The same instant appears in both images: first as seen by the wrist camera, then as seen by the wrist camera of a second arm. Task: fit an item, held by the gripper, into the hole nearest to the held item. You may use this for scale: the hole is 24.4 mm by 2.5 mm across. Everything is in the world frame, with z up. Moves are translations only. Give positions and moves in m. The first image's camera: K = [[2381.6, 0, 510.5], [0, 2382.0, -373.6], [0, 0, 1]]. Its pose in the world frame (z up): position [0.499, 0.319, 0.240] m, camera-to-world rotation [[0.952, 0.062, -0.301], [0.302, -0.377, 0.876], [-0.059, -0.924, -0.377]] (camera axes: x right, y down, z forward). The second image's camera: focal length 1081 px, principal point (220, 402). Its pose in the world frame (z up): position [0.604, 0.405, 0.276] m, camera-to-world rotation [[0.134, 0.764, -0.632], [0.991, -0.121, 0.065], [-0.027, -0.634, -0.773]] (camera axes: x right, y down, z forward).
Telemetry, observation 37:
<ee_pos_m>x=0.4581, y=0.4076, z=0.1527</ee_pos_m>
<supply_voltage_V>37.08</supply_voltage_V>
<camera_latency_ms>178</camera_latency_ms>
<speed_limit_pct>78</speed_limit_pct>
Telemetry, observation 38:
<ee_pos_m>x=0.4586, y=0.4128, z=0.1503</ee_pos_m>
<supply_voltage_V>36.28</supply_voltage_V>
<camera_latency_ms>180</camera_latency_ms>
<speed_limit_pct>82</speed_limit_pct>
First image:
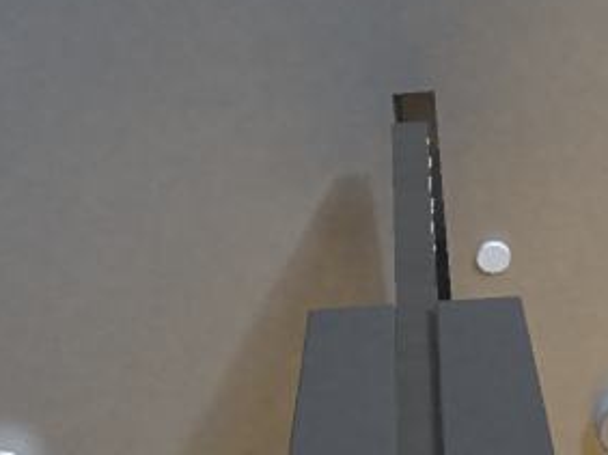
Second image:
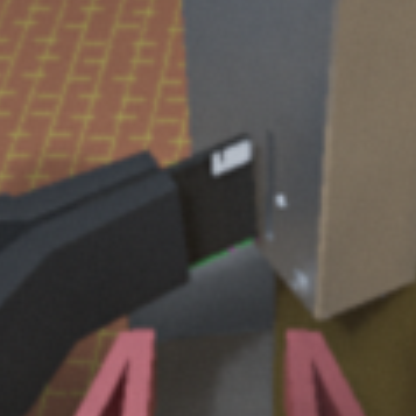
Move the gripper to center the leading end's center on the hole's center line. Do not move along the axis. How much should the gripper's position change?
x=0.0005, y=0.0002, z=-0.0011
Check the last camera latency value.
180 ms
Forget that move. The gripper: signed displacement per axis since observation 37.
x=0.0005, y=0.0052, z=-0.0024
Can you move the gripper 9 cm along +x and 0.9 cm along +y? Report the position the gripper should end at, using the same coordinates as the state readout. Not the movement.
x=0.5486, y=0.4218, z=0.1503
